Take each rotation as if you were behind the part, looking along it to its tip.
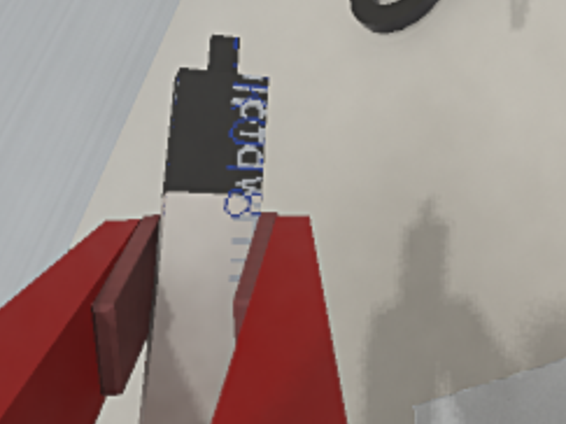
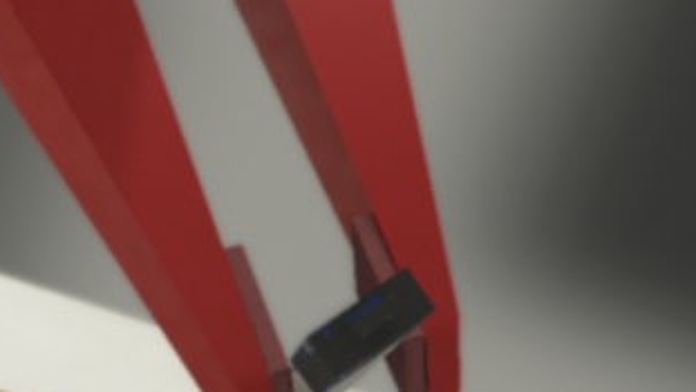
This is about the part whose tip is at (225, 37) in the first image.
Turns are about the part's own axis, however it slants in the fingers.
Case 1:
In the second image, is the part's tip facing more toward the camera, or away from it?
Toward
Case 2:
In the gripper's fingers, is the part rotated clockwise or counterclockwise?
Clockwise
